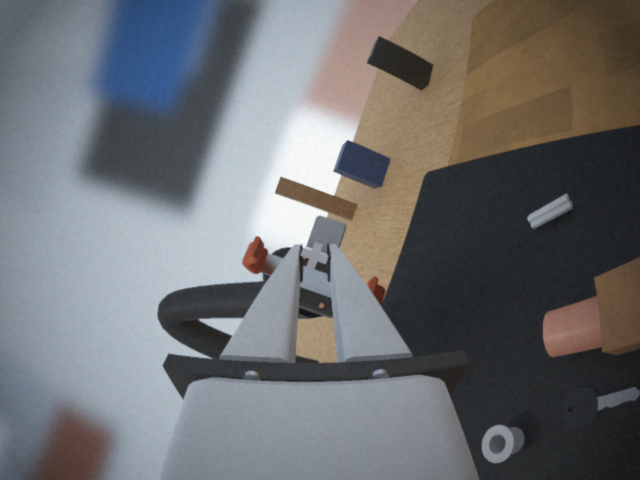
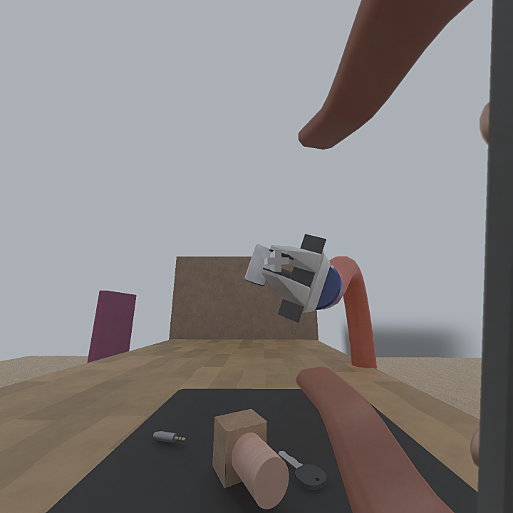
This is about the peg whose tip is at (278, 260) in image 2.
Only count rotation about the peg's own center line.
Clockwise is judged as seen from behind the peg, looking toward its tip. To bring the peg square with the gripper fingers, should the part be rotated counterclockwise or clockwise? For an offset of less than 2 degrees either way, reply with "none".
Counterclockwise
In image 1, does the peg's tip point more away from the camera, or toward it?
Away
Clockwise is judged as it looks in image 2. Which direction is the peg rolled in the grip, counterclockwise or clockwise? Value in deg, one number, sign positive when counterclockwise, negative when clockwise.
19
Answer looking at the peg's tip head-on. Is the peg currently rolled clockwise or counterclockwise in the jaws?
Counterclockwise
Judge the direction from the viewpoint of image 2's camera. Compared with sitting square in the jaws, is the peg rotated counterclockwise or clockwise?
Counterclockwise
